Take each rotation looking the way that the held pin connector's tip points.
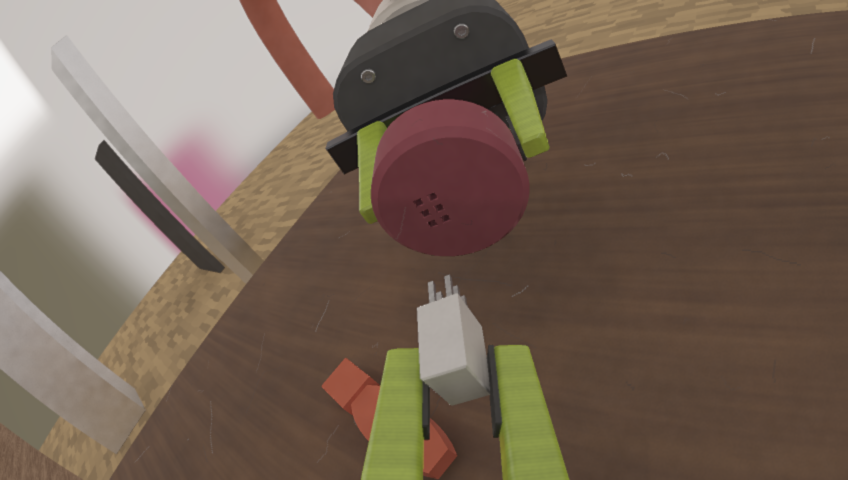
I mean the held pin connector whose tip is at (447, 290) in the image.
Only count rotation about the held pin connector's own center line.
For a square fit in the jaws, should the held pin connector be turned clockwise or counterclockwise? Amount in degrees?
24.7° clockwise
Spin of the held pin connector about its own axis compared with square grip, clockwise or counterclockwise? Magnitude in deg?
24.7° counterclockwise
